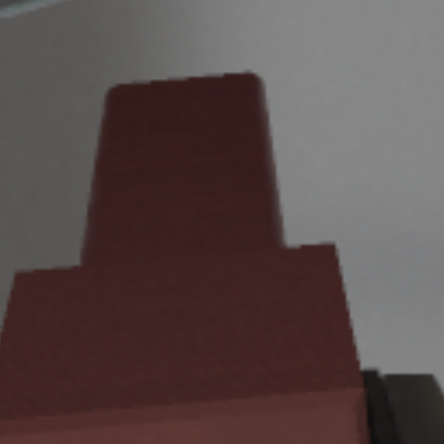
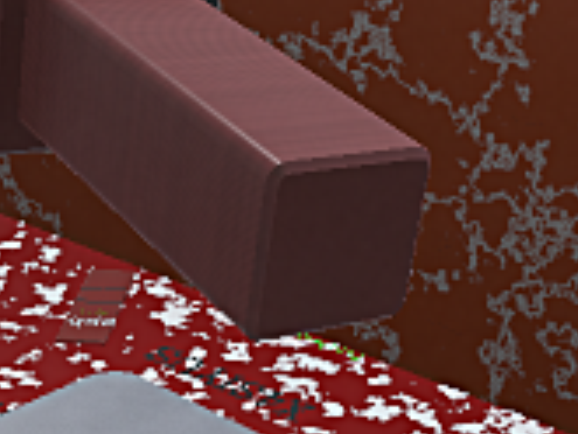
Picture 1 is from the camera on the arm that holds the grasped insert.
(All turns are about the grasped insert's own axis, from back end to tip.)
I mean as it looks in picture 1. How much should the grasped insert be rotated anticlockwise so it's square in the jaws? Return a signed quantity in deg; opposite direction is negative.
-6
